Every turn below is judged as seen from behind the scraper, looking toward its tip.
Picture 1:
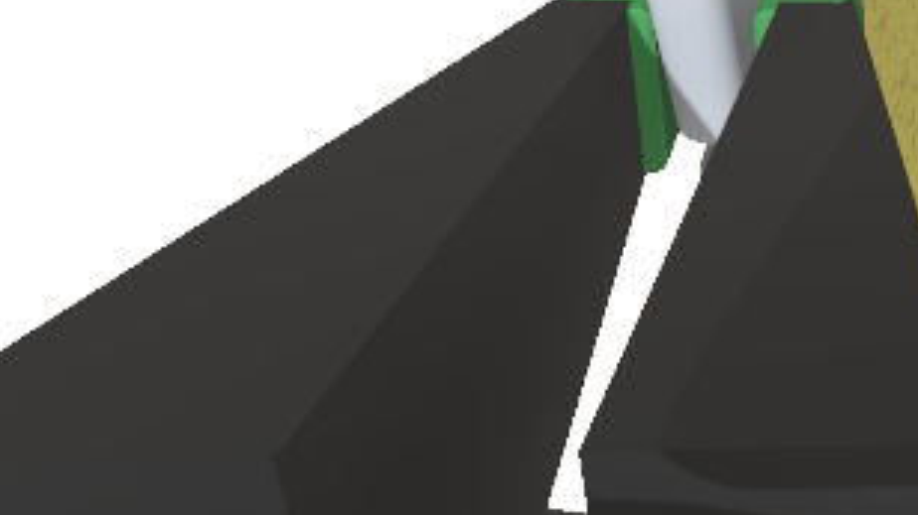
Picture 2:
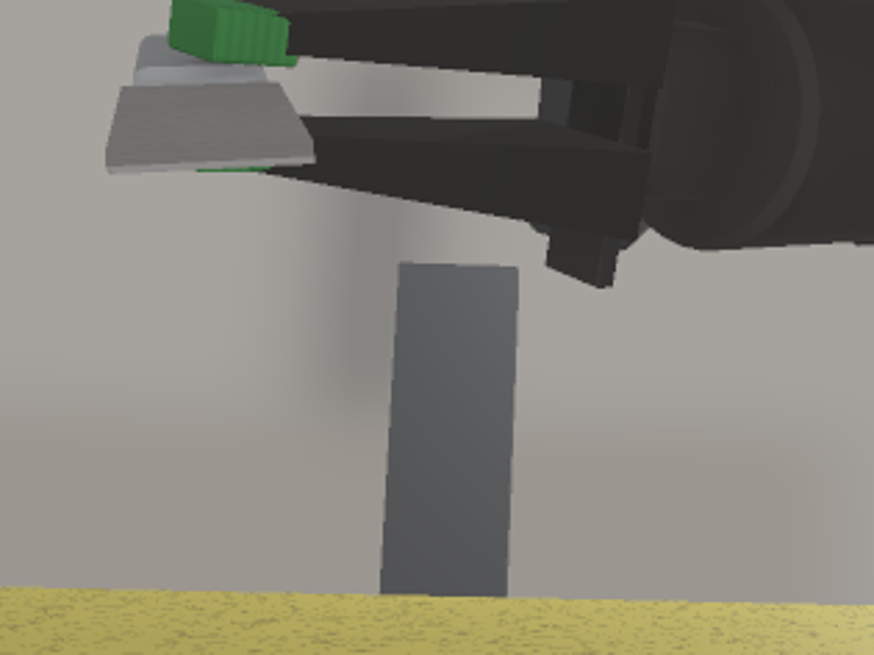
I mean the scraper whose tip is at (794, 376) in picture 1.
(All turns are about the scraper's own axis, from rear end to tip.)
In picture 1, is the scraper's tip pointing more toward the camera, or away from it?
away

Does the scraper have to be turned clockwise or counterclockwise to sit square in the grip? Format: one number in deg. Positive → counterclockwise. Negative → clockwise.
9
